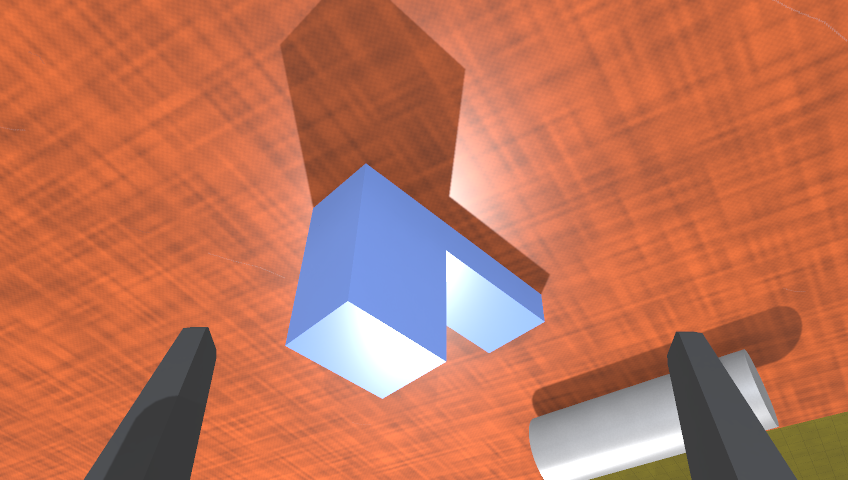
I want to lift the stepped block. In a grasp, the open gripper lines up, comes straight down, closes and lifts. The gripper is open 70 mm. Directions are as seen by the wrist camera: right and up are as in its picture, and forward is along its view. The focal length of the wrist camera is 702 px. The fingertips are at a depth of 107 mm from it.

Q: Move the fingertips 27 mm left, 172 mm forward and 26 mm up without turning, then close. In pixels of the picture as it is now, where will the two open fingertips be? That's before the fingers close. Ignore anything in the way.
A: (273, 213) and (449, 214)

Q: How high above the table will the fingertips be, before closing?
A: 18 mm

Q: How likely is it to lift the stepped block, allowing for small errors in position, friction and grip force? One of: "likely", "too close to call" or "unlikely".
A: too close to call

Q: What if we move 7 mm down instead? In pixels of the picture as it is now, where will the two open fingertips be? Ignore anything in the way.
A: (212, 387) and (671, 392)

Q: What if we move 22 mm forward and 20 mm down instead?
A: (248, 430) and (629, 435)

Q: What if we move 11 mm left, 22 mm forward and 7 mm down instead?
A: (188, 360) and (567, 364)

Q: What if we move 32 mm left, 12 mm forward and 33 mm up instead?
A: (48, 133) and (458, 134)

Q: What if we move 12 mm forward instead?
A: (233, 329) and (646, 333)

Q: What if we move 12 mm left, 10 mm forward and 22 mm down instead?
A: (157, 462) and (574, 468)

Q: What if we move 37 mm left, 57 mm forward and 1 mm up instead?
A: (129, 298) and (426, 301)

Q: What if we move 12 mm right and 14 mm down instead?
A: (291, 429) and (751, 434)
